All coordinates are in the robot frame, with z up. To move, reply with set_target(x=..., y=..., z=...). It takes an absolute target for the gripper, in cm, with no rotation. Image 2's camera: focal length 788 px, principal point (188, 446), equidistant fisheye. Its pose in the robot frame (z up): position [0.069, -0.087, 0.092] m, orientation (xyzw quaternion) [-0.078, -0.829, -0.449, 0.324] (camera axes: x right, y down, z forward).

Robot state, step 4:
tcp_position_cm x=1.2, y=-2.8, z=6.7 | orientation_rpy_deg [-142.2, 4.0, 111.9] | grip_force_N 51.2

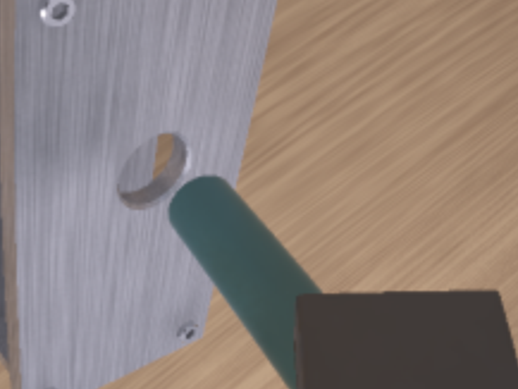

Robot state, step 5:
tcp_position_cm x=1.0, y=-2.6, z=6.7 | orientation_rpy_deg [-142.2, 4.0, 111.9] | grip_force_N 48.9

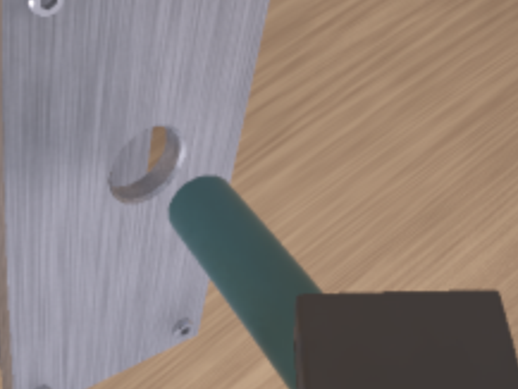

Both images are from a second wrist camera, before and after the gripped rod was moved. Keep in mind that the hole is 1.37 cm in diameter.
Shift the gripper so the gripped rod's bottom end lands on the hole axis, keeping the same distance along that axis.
set_target(x=0.9, y=-2.4, z=6.7)
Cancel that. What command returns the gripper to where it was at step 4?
set_target(x=1.2, y=-2.8, z=6.7)
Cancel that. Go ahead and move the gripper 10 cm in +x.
set_target(x=11.0, y=-2.6, z=6.7)
